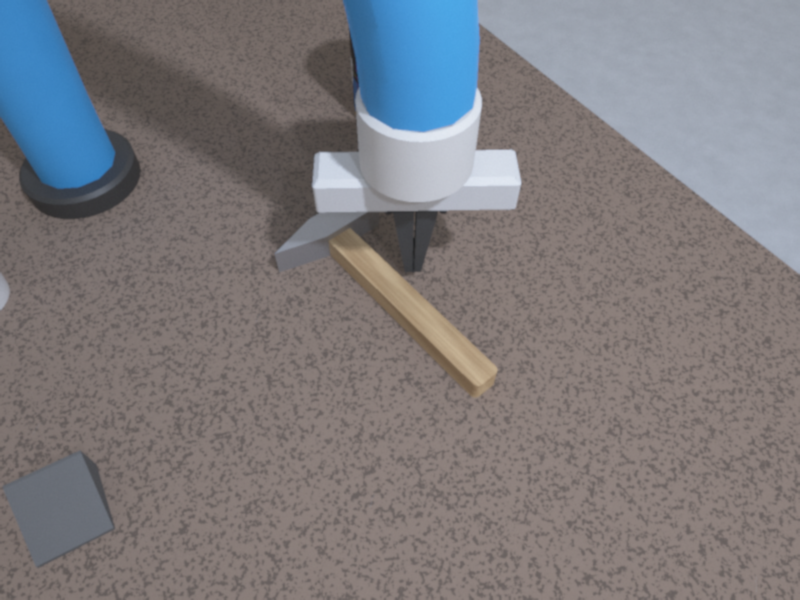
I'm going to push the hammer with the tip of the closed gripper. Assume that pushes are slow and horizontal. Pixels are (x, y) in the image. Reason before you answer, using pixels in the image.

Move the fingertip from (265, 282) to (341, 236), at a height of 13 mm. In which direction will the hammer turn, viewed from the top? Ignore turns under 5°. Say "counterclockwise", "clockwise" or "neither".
Center of mass: (341, 236)
Looking along the push, its line passes 1 mm right of the center of mass.
That leaves almost no lever to turn it.
Answer: neither
